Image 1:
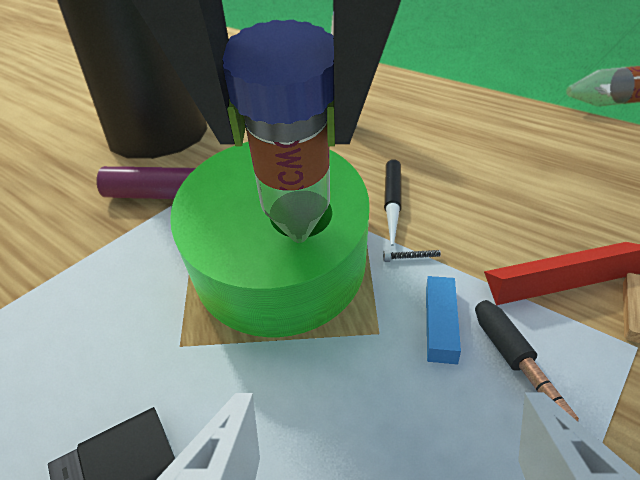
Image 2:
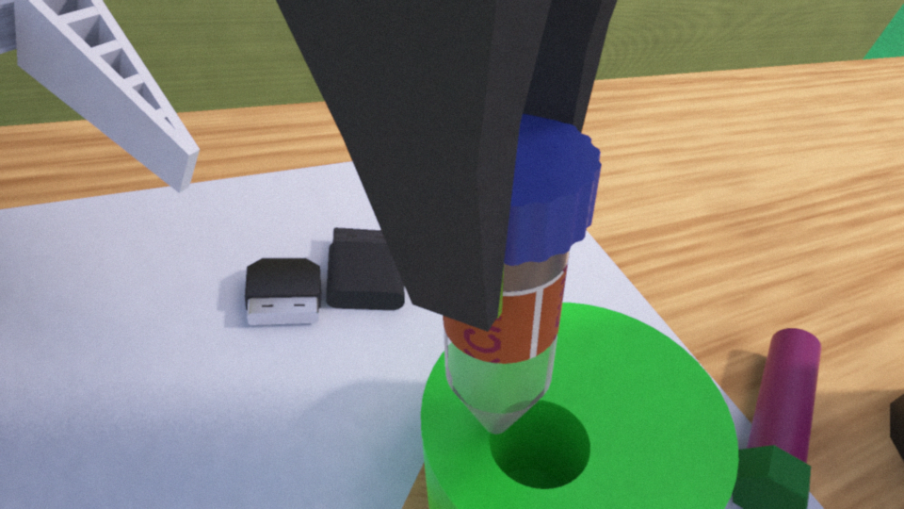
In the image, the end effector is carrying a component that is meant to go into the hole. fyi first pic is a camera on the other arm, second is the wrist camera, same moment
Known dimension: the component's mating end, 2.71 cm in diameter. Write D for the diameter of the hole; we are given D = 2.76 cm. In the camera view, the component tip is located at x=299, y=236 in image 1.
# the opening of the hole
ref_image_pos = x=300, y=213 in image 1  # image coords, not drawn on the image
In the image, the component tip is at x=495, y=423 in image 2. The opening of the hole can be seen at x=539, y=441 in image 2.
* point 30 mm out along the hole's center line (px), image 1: x=296, y=163
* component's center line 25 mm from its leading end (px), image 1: x=295, y=196
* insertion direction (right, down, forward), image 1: [0.03, 0.61, 0.79]
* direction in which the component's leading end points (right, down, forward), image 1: [0.03, 0.61, 0.79]
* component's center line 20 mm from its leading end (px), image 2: x=498, y=379
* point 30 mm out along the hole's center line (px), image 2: x=548, y=372
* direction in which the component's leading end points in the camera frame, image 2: [0.02, 0.75, 0.66]
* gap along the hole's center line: 0.2 mm
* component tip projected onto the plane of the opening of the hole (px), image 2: x=495, y=423
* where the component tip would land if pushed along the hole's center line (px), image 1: x=299, y=236
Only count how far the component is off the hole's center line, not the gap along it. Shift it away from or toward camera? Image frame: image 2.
Toward
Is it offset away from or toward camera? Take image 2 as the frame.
Away
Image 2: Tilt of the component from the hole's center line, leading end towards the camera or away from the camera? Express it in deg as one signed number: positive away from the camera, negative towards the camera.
0
